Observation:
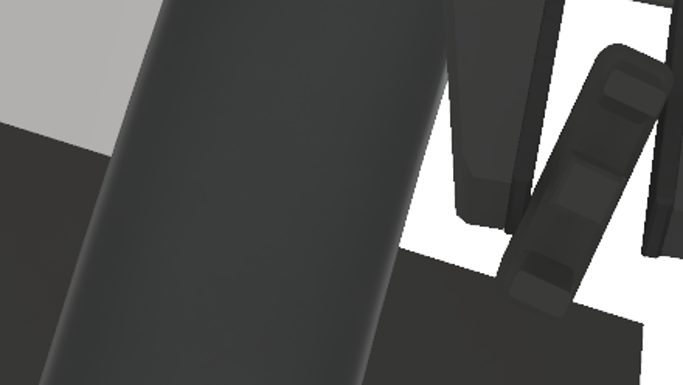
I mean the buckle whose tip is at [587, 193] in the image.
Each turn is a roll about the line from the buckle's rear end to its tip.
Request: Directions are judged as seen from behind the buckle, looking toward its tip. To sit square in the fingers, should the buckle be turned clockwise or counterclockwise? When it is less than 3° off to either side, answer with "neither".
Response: clockwise
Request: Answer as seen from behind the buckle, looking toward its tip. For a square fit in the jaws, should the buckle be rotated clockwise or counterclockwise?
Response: clockwise
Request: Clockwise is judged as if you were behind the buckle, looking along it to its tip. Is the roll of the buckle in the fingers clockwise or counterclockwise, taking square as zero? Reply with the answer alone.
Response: counterclockwise
